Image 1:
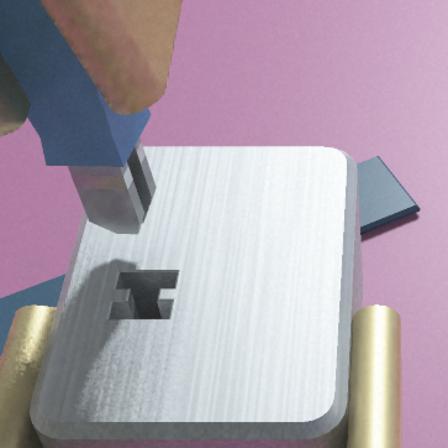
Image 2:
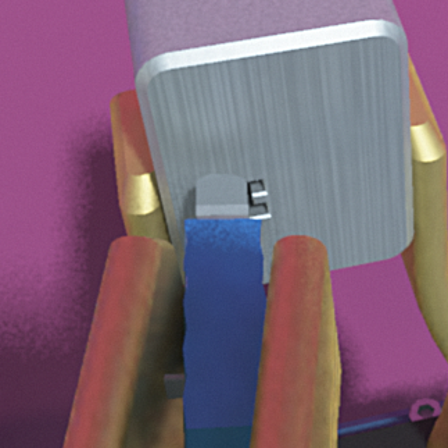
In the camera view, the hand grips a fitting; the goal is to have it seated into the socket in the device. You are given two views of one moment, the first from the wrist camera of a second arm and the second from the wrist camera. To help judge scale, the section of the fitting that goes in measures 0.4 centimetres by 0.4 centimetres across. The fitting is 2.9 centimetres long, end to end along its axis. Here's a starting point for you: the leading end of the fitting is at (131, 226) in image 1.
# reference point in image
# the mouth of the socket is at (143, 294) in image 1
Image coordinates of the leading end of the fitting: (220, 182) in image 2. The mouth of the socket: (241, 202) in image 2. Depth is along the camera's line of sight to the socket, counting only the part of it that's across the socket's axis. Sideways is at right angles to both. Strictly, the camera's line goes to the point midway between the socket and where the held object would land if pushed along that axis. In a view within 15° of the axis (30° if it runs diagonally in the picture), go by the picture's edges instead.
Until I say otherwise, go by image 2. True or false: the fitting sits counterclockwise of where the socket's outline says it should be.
False.
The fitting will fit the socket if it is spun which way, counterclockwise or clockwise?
counterclockwise
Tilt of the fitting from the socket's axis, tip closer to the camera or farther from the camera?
Farther
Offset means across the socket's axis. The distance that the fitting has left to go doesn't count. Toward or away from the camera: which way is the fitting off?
Toward the camera
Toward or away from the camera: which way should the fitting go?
Away from the camera
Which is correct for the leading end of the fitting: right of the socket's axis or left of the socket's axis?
Left
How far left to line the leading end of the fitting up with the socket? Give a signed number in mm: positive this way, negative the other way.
-1.3
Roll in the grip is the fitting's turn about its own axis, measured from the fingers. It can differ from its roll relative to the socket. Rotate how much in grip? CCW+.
+7°
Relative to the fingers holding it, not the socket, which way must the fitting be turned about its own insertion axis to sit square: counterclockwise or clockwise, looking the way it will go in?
Counterclockwise
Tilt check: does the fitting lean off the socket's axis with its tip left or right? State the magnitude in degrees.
Right, 6°
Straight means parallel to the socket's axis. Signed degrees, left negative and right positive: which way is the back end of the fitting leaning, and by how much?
-6°
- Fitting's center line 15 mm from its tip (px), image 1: (72, 62)
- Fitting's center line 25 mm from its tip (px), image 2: (227, 410)
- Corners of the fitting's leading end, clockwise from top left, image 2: (210, 173), (231, 173), (231, 190), (210, 190)
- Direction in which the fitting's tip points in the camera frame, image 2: [-0.17, -0.61, 0.77]
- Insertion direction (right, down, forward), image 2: [-0.27, -0.67, 0.69]
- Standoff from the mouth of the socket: 2.1 mm
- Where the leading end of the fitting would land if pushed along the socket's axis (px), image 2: (217, 165)
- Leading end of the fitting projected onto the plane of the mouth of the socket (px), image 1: (136, 244)
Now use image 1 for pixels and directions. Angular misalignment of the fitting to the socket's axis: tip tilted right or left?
Right
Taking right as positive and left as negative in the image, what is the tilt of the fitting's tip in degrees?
3°
